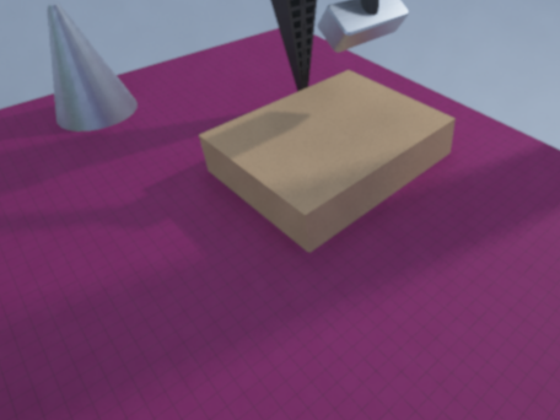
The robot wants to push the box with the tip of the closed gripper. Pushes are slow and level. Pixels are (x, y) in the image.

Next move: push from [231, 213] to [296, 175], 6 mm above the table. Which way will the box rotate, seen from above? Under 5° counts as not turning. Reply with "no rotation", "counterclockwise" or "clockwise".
no rotation
